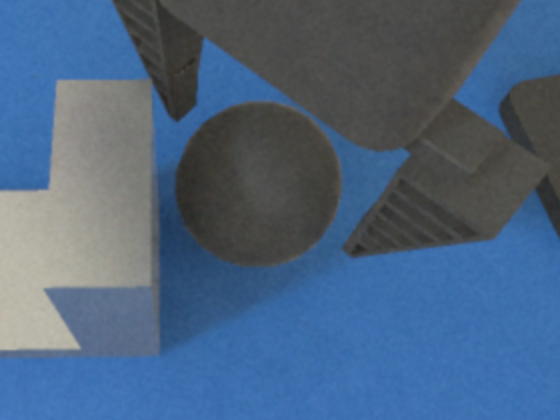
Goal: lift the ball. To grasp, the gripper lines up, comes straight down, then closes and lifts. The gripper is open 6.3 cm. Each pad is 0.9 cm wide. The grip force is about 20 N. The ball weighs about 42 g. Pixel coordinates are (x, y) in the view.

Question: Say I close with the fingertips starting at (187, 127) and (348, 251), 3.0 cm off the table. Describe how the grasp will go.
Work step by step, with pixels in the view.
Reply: Way in: clear.
The fingers overlap it by 2.1 cm from their tips.
Width at the pads: 4.9 cm
Once gripped, the pads press on it about 10° from head-on.
Weight: about 42 g
Center of mass: (257, 186), 0.2 cm horizontally from the middle of where it's gripped
The pads can hold that.
Answer: It's held firmly, and lifts cleanly.
